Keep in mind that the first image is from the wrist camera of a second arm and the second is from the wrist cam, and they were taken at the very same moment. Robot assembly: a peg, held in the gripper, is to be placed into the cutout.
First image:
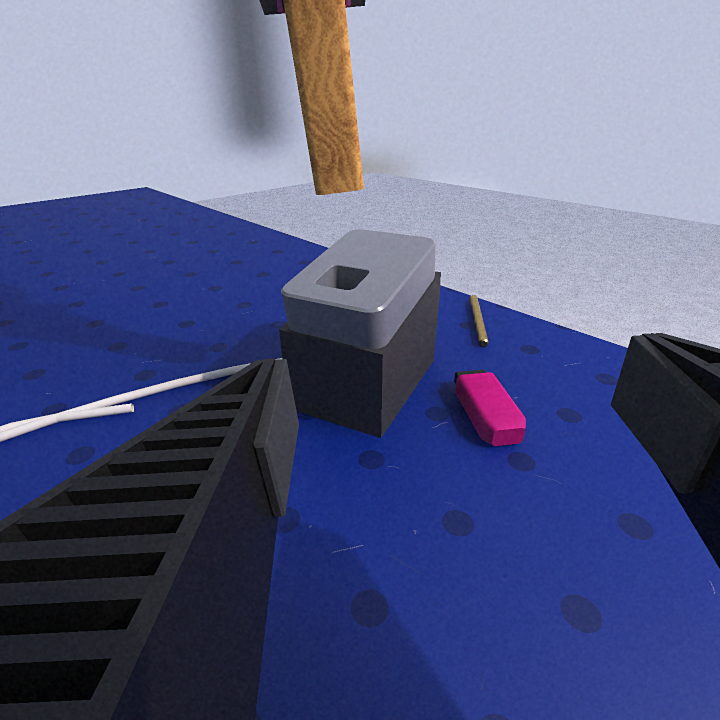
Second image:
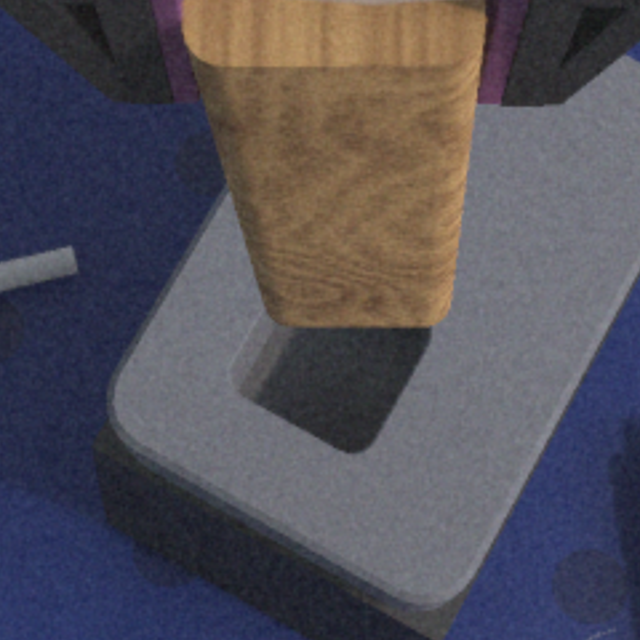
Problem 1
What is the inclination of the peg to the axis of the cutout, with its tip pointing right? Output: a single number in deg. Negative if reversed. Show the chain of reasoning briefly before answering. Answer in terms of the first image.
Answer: Tip at (339, 185)
50 mm back along its center line: (317, 24)
If it were straight, that would be at (323, 23)
The difference has a component of 5.7 px left
At about 3.15 px/mm, that's 5.7 / 3.15 = 1.8 mm
Its back end leans asin(1.8 / 50) = 2° that way, so its tip points right
Answer: +2
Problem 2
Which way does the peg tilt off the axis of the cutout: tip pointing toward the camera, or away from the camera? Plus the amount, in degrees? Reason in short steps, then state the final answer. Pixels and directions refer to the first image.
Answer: If it were straight, the peg would be seen about 73° from end-on
It's seen about 74° from end-on
Its back end leans 74 - 73 = 1° away from the camera, so its tip points toward the camera
Answer: Toward, 1°
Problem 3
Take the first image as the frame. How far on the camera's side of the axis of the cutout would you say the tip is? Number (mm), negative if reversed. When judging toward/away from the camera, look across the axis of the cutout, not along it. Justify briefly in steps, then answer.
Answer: Tip at (339, 185), cutout at (342, 276)
Gap along the axis ≈ 36.6 mm
Pushed straight in, it lands at (348, 271)
Its miss has a component of 4.8 px away from the camera
Scale that way ≈ 1.08 px/mm
Offset = 4.8 / 1.08 = 4.4 mm
Answer: -4.4
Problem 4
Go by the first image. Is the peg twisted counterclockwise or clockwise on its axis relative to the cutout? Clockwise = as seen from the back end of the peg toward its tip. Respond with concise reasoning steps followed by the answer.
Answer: Across its tip, its midline runs from (316, 188) to (363, 182)
Matched to the cutout, that would run from (319, 184) to (360, 186)
So it's rolled about 29° counterclockwise
Answer: Counterclockwise
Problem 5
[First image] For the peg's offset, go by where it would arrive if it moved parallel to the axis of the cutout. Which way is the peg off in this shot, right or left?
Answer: It's off to the right.
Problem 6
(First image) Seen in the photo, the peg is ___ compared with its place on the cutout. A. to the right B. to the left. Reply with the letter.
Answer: A
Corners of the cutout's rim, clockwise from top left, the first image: (312, 283), (333, 264), (371, 270), (351, 290)
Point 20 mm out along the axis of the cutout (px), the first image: (337, 232)
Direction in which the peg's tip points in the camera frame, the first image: [0.11, 0.79, 0.61]
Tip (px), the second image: (357, 236)
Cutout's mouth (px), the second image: (330, 353)
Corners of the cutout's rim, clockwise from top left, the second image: (299, 247), (438, 323), (361, 462), (220, 383)
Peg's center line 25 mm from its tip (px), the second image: (351, 154)
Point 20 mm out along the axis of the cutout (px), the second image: (330, 317)
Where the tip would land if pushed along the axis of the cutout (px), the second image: (352, 315)
